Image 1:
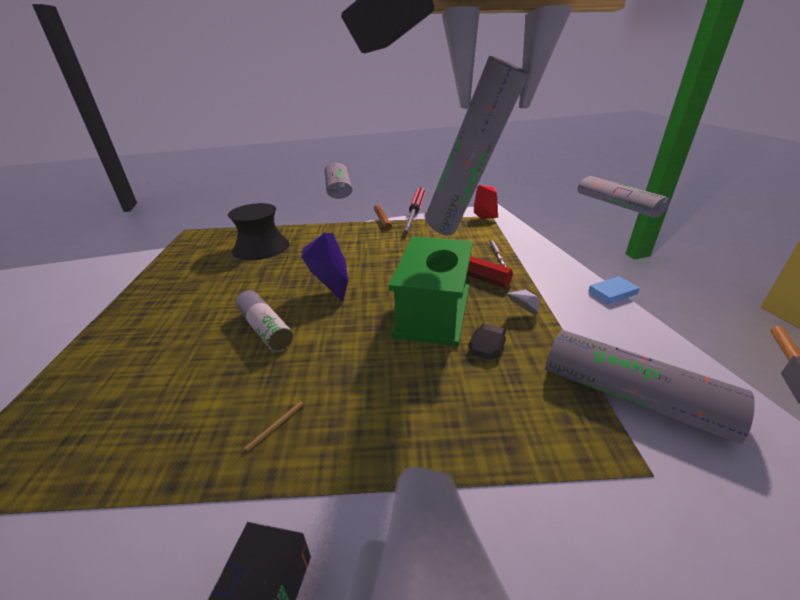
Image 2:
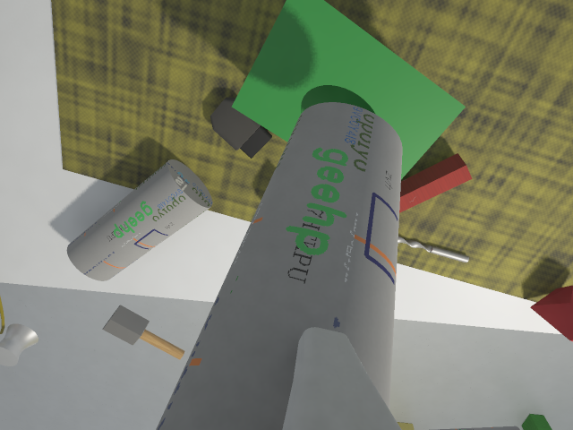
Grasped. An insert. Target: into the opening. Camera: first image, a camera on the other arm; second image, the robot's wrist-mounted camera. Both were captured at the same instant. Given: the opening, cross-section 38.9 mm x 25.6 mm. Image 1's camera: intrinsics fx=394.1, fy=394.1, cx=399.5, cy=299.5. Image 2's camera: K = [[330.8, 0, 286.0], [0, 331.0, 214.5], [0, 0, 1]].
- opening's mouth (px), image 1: (442, 260)
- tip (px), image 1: (441, 222)
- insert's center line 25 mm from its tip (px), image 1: (453, 192)
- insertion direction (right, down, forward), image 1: [0.03, 0.83, 0.56]
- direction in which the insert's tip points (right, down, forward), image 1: [-0.31, 0.74, 0.60]
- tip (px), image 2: (349, 139)
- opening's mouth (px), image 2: (340, 121)
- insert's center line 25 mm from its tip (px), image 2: (337, 184)
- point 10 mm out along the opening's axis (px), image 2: (342, 126)
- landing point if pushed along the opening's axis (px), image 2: (342, 117)
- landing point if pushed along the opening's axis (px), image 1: (439, 260)
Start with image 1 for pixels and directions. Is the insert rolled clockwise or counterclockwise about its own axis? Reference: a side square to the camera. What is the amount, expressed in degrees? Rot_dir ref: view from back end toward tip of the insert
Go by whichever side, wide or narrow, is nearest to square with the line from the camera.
14° counterclockwise
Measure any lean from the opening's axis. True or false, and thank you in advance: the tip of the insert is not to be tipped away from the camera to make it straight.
True
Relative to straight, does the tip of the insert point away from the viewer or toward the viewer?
away
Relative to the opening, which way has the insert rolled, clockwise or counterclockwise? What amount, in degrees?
13° counterclockwise
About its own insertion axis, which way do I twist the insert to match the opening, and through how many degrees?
Clockwise, through 13 degrees.
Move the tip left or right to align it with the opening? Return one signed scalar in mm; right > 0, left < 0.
1.8
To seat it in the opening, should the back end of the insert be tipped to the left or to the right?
left
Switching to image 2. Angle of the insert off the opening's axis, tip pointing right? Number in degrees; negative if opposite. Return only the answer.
11
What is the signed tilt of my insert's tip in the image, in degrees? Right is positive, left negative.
11°
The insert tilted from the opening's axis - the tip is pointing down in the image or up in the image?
up
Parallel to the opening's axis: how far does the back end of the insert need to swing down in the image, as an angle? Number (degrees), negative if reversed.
-17
